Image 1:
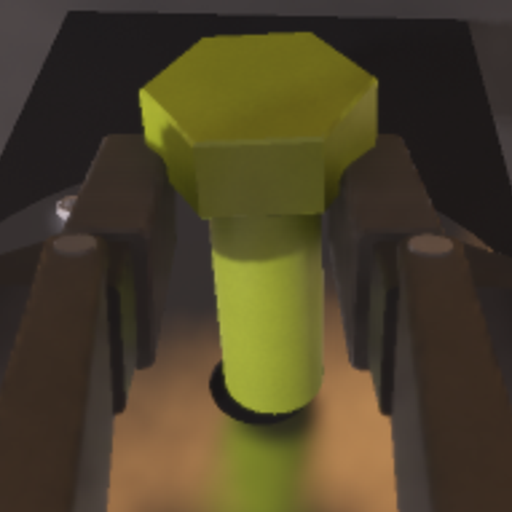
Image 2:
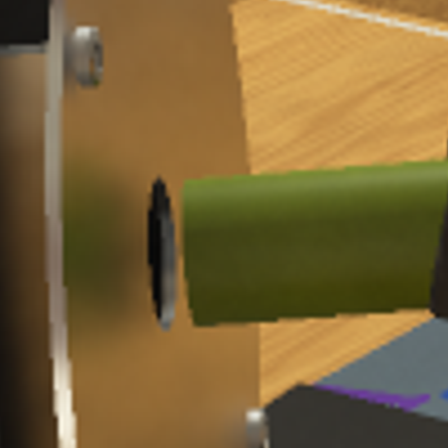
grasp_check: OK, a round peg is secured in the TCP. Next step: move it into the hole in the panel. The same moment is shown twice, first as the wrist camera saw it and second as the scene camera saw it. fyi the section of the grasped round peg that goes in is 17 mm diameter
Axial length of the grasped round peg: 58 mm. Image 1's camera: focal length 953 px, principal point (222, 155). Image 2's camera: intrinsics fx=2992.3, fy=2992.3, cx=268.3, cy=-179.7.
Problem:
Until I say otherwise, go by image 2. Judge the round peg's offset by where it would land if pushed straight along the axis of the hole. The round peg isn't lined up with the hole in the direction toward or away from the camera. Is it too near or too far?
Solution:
Too near
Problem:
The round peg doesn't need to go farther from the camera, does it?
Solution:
Yes, it does.
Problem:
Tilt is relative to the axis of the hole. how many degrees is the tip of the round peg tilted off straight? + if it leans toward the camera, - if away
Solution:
+2.8°
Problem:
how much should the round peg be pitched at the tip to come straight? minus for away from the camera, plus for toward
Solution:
-2.8°
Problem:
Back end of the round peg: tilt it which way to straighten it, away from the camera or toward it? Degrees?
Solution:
Toward the camera, 2.8°
